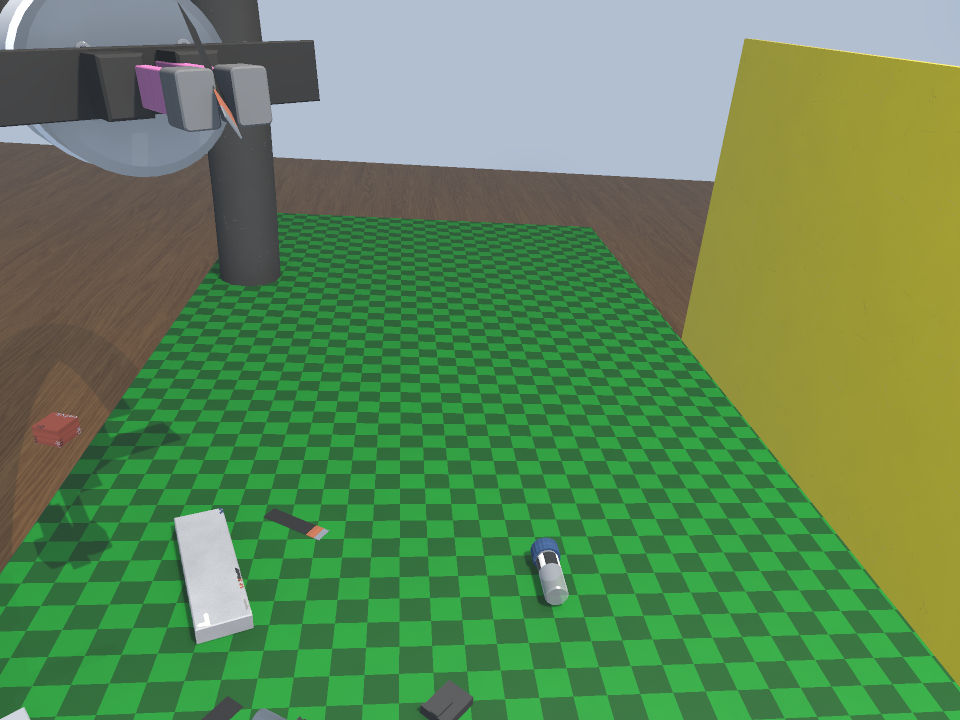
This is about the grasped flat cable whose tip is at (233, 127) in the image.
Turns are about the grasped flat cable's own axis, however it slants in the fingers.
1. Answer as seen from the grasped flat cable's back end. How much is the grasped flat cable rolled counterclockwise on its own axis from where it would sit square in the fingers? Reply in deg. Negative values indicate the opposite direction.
-32
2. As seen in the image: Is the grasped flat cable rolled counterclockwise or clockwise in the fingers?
counterclockwise
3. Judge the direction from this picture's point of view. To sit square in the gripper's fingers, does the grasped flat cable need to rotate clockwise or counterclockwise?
clockwise
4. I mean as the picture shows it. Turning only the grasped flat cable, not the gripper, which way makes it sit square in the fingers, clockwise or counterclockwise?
clockwise
